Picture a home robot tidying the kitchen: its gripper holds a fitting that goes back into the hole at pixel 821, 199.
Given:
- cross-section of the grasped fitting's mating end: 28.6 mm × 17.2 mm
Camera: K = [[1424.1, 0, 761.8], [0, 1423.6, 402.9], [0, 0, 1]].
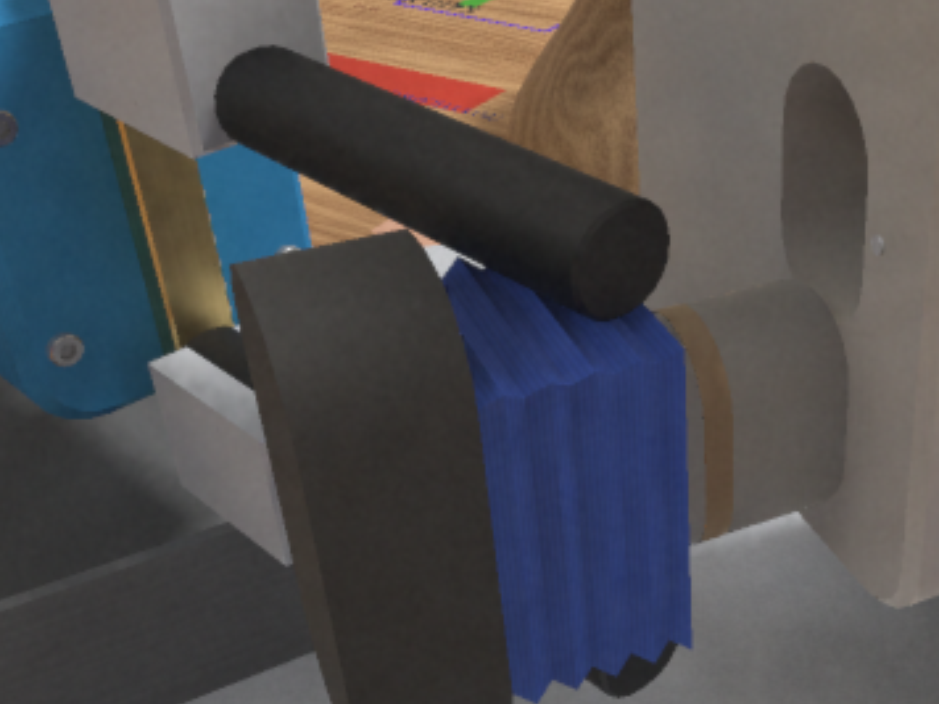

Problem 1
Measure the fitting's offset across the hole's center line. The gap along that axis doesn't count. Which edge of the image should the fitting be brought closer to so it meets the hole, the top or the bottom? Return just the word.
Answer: top

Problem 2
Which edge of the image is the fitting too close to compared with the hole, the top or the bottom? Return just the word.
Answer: bottom

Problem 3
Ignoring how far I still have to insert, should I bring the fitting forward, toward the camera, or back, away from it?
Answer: I should bring it forward.

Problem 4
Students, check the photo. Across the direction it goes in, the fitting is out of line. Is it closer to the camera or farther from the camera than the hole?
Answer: Farther
